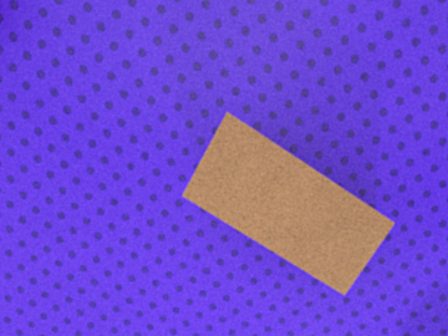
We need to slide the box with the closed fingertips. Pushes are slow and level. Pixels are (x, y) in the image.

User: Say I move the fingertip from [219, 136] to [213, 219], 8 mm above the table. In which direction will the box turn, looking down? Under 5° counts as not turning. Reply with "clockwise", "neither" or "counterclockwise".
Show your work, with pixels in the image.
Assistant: In the image, it goes mostly down.
The center of mass is at [290, 207].
The push's line passes left of the center of mass.
Pushing down, left of the center of mass, turns it counterclockwise.
Answer: counterclockwise
